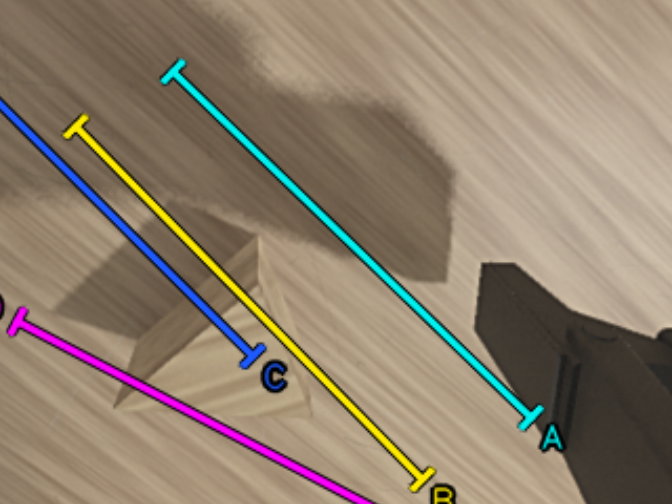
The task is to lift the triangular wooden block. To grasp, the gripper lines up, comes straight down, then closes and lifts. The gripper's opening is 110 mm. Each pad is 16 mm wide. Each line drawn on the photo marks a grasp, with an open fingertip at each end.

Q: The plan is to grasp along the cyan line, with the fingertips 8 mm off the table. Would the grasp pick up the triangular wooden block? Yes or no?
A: No
